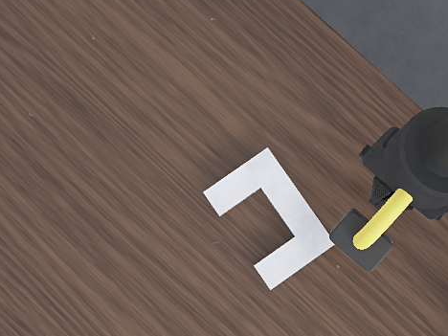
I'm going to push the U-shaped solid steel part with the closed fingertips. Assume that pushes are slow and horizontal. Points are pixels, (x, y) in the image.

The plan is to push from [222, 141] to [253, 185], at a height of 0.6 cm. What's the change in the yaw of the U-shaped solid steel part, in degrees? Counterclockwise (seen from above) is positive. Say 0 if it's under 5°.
0
